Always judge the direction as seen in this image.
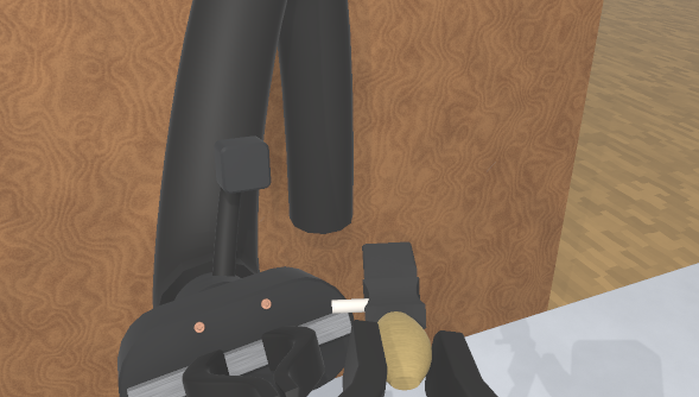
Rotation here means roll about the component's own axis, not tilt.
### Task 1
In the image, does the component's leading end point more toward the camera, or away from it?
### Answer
Away
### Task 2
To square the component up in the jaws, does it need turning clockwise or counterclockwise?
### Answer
Clockwise
